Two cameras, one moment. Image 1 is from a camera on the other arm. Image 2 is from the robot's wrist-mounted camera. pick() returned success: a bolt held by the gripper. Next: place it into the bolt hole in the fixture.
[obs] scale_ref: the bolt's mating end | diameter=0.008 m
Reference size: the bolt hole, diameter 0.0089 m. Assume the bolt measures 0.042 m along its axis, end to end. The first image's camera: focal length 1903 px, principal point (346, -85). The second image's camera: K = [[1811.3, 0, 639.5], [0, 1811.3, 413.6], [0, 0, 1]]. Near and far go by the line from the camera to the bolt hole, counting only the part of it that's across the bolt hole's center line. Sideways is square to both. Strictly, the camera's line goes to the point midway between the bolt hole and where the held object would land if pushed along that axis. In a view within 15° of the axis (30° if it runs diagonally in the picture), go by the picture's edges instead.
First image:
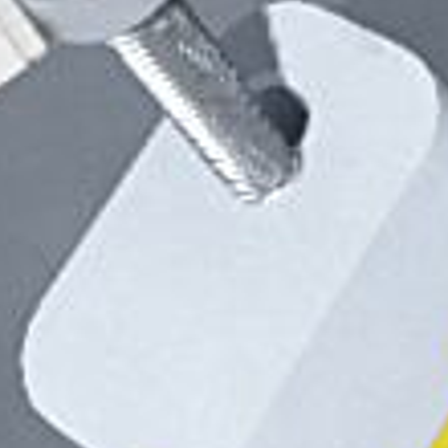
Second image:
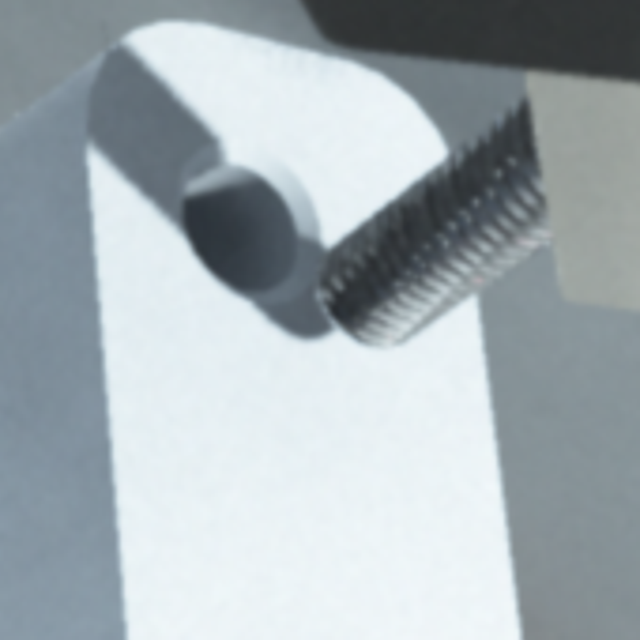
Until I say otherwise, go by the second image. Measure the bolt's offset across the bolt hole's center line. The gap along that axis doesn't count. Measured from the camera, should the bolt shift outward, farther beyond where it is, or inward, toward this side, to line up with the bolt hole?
Inward
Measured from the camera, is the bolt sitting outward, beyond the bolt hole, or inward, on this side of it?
Outward
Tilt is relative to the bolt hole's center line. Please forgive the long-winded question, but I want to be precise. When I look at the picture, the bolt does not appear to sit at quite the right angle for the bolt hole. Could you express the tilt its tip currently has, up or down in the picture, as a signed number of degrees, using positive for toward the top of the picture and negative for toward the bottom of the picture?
-7.6°
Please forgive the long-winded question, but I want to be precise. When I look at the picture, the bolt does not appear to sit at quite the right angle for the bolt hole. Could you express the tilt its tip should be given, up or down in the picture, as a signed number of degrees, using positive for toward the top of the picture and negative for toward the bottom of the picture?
+7.6°
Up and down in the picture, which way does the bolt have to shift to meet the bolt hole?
Up
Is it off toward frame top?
No
